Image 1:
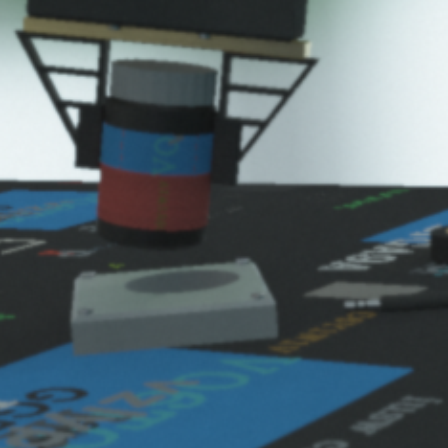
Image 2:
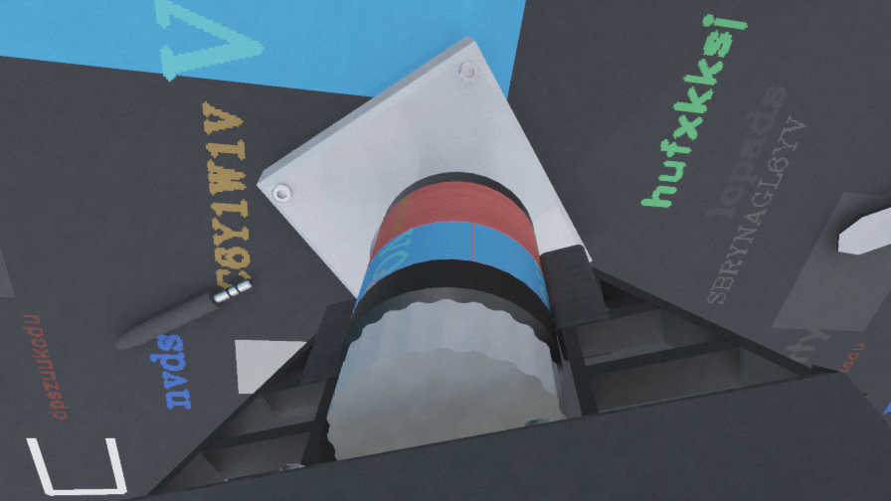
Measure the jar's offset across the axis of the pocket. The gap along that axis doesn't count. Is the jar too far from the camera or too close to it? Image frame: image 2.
Too close to the camera, by 16.2 mm.

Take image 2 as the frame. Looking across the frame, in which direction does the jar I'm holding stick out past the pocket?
To the right.

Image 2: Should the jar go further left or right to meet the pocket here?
left

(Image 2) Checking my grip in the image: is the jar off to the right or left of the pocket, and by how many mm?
Right, 6.4 mm

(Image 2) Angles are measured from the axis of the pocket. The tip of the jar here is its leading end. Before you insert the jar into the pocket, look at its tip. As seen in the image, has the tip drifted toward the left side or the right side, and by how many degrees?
The right side, 10 degrees

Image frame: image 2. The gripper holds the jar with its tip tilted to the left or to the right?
The tip is tilted to the right.

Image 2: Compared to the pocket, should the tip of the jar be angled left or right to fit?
Left.
